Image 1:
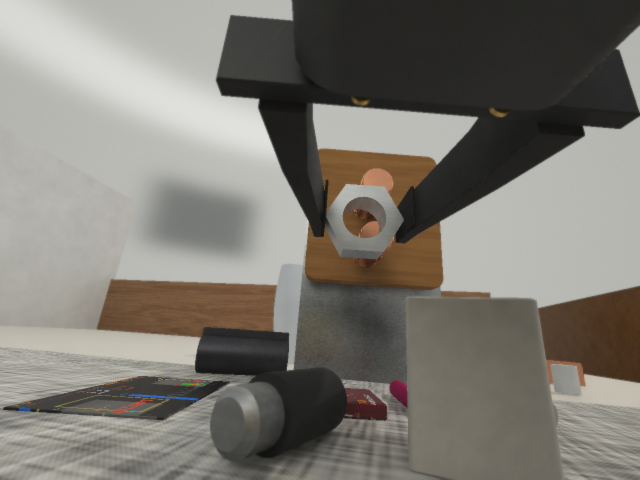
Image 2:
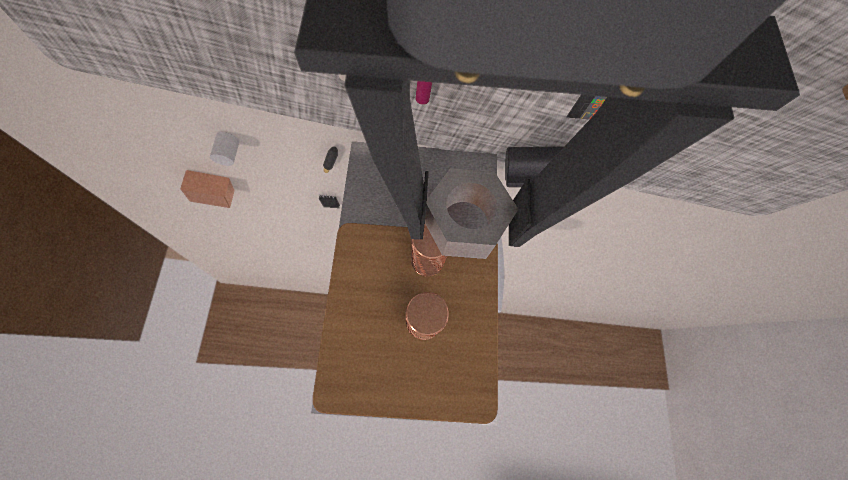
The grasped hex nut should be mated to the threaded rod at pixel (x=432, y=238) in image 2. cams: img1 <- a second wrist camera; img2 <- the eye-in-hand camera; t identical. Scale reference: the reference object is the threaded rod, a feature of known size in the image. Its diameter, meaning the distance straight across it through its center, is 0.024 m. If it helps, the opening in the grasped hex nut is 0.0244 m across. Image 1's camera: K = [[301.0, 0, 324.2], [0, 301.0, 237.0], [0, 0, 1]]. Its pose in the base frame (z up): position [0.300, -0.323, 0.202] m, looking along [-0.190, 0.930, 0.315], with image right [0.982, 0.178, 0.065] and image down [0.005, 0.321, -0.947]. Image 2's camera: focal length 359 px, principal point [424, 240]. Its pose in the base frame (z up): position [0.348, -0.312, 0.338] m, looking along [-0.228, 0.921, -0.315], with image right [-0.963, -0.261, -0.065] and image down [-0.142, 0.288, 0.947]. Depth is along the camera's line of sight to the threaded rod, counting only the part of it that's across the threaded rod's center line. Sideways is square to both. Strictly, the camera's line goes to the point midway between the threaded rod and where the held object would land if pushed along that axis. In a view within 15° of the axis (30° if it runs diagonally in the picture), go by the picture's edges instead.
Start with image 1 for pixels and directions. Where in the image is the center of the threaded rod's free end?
[377, 235]
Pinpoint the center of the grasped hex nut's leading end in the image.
[359, 227]
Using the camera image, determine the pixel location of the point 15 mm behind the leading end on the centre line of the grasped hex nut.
[363, 220]
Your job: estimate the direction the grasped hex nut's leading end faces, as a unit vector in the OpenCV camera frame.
[-0.02, 0.27, 0.96]
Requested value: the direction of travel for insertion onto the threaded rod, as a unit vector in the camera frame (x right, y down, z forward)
[-0.04, 0.31, 0.95]
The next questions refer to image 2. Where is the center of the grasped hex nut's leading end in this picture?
[464, 222]
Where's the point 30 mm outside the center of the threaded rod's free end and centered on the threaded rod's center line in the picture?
[435, 220]
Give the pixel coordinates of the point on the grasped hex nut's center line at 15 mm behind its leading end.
[470, 210]
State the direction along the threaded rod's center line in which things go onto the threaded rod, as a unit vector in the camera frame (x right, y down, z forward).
[-0.04, 0.31, 0.95]
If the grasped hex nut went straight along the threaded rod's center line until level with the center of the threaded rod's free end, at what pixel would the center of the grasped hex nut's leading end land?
[459, 235]
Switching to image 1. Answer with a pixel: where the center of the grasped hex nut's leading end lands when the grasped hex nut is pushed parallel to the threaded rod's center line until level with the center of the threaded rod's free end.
[354, 238]
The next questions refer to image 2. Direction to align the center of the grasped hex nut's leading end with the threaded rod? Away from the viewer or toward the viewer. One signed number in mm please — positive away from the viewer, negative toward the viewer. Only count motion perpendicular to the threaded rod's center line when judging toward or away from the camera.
-7
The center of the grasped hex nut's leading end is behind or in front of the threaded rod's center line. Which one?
behind
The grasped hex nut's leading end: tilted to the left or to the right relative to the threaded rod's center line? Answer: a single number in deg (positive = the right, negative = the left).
0
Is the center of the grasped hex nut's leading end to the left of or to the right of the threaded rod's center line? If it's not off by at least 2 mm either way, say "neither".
right
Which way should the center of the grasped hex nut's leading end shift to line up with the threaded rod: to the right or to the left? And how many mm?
15 mm left
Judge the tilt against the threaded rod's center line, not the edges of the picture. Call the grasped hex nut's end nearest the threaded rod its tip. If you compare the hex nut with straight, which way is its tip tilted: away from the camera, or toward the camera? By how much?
Toward the camera, 3 degrees
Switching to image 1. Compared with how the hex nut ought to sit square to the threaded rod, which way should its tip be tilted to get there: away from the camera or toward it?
Toward it
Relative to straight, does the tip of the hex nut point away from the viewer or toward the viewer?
away
